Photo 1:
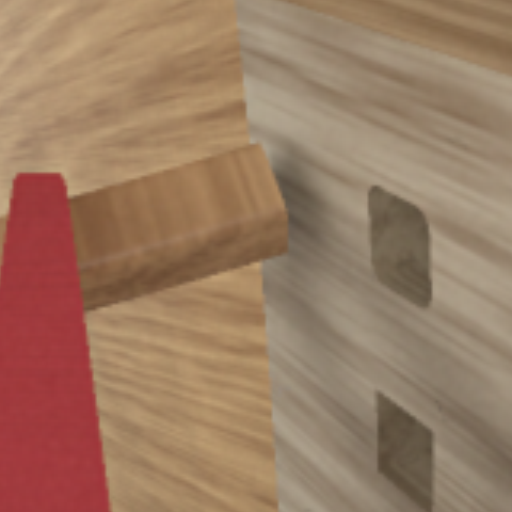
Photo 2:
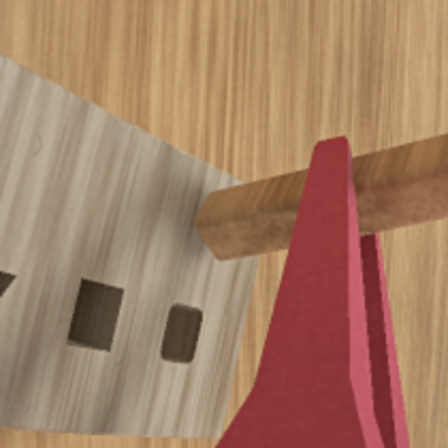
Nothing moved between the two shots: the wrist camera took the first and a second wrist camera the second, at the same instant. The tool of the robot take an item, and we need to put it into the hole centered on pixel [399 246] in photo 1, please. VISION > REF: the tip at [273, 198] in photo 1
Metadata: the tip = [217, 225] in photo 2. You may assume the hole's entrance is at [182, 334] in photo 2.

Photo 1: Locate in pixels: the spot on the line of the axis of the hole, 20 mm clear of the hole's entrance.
[215, 307]
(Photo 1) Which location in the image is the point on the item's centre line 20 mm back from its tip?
[96, 250]
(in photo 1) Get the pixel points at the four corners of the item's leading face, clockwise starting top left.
[258, 135], [288, 213], [288, 259], [260, 184]
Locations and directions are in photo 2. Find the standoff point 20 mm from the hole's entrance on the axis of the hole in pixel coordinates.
[279, 356]
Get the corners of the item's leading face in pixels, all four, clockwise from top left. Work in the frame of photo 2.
[214, 186], [242, 228], [221, 265], [191, 223]
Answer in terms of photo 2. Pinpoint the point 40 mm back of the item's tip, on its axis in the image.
[419, 181]
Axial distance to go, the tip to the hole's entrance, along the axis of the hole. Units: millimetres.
2.7 mm
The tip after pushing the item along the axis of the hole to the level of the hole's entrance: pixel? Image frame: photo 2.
[205, 224]
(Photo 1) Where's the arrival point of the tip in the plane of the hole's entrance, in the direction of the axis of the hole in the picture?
[295, 191]
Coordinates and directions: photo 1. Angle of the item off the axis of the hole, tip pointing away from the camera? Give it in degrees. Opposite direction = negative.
-17
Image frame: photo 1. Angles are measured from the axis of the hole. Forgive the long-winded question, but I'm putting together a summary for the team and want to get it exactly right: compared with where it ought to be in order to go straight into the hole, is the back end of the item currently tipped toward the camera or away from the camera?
Away
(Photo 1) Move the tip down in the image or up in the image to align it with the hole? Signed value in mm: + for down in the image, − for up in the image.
8.6
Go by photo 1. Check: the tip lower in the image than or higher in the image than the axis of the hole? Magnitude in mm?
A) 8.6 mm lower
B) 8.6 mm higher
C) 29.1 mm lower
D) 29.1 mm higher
B
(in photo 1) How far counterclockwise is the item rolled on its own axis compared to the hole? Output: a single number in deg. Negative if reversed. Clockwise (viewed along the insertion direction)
-36
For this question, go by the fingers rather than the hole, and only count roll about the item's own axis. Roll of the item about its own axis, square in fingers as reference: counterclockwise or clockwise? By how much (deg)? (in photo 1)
clockwise, 11°
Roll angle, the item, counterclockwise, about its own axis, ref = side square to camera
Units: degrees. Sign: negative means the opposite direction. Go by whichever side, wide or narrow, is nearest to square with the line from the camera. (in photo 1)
29
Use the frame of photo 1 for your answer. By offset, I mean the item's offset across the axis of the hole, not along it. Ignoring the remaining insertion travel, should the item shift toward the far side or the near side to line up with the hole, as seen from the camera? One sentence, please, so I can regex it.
It should shift toward the near side.
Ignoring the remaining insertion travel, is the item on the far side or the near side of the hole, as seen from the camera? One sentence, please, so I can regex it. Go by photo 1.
It is on the far side.
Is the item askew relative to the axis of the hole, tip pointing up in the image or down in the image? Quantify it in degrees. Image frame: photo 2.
down, 15°
